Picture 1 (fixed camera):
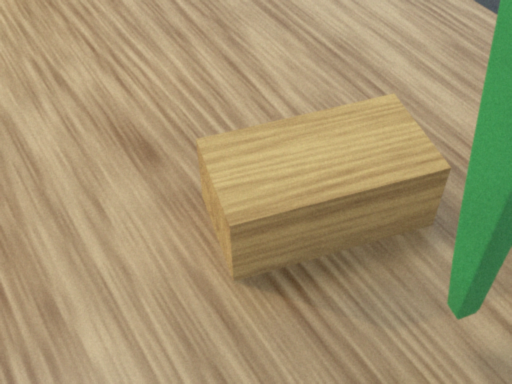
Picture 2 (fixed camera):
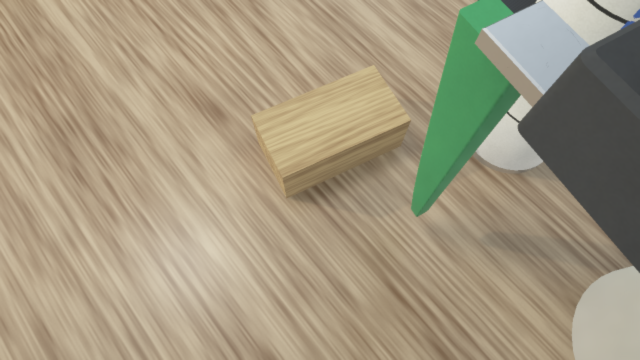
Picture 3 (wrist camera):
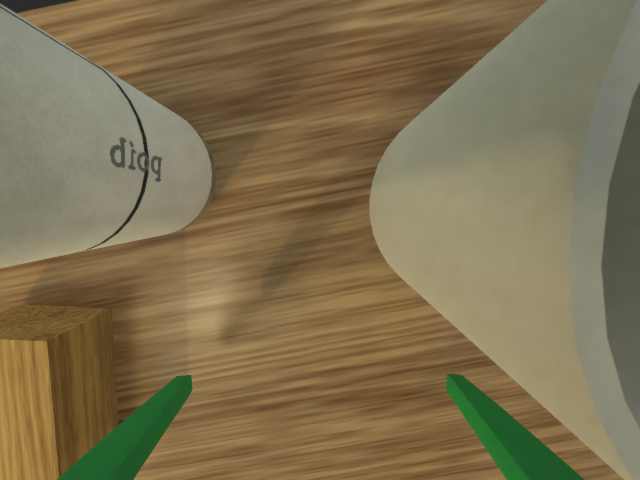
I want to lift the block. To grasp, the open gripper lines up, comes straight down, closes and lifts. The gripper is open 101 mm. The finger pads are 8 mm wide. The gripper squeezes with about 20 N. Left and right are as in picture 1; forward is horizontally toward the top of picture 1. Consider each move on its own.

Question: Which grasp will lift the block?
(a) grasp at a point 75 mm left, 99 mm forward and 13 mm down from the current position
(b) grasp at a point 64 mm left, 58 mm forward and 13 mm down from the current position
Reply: (a)

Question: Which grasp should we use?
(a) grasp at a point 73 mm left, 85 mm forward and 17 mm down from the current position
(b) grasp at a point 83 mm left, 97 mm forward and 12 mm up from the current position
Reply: (a)

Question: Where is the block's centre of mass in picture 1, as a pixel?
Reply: [317, 183]

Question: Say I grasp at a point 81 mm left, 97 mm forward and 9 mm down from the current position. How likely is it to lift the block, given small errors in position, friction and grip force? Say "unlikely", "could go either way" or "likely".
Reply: likely

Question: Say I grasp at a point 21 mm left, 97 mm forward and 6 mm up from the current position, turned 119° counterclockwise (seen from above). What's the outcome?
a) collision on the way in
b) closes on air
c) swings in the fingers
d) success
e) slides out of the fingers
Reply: e
